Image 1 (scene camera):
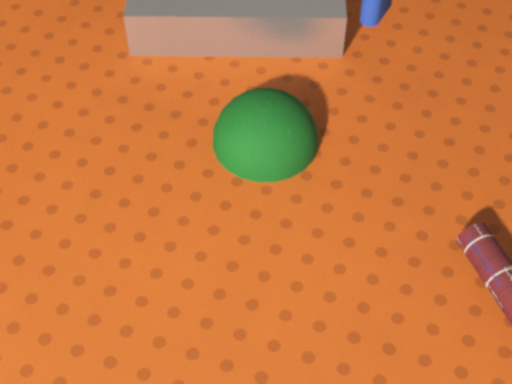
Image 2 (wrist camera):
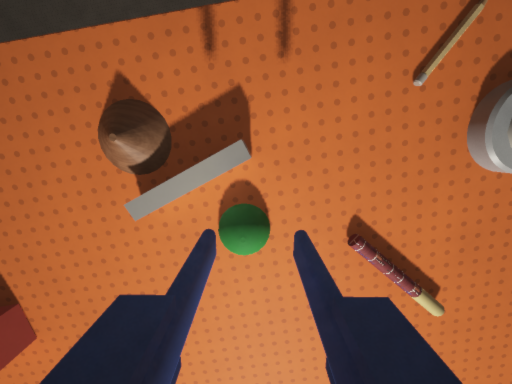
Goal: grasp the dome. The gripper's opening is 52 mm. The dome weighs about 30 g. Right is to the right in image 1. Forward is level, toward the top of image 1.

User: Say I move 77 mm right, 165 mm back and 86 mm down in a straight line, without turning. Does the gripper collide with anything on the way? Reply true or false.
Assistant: true
